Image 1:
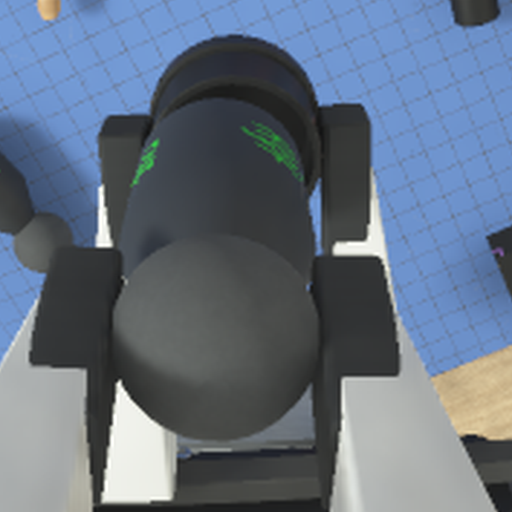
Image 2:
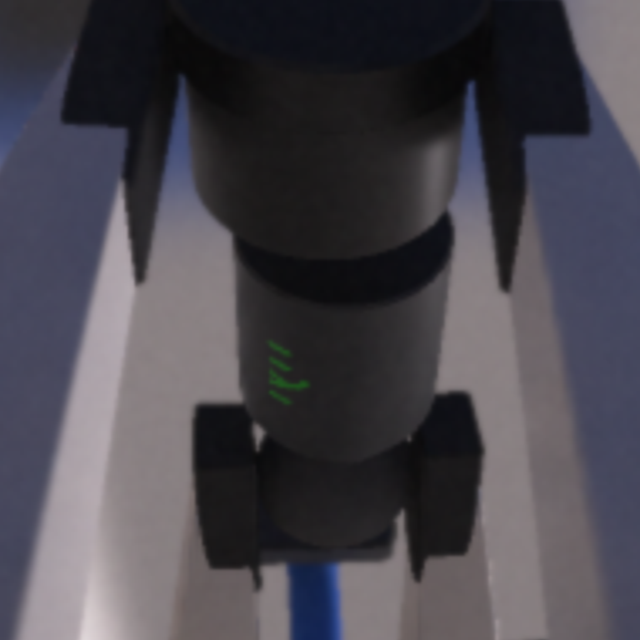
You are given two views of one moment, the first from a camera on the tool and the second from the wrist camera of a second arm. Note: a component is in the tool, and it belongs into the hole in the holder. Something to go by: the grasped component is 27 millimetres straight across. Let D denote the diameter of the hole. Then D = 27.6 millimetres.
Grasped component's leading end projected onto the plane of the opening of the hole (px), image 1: (220, 155)
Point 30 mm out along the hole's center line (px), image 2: (321, 333)
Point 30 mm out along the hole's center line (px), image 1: (235, 227)
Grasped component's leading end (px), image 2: (343, 225)
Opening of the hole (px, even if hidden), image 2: (324, 166)
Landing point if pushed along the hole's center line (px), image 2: (346, 160)
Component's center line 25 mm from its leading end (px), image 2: (338, 354)

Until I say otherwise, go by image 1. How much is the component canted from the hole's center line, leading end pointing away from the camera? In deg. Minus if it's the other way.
0

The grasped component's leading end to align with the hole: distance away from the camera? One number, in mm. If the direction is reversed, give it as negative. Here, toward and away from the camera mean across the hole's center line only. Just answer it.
1

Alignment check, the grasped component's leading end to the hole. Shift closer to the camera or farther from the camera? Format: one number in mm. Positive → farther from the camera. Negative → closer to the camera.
1
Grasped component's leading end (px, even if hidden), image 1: (219, 176)
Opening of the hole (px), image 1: (234, 160)
